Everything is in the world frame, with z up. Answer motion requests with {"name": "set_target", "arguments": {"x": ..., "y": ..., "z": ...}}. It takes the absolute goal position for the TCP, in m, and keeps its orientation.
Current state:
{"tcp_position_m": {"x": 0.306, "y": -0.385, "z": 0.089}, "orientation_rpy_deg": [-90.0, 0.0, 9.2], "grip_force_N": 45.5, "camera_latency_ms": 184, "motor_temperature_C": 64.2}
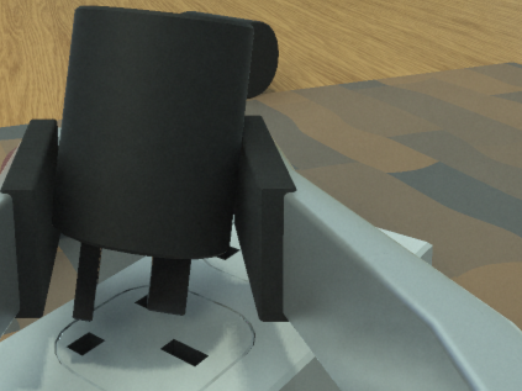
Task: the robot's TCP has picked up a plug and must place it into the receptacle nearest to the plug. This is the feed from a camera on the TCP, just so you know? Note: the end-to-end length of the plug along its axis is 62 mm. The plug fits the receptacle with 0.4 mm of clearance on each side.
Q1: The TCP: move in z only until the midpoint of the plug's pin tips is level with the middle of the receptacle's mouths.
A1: {"name": "set_target", "arguments": {"x": 0.306, "y": -0.385, "z": 0.084}}
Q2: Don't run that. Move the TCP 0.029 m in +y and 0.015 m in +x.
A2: {"name": "set_target", "arguments": {"x": 0.321, "y": -0.356, "z": 0.089}}
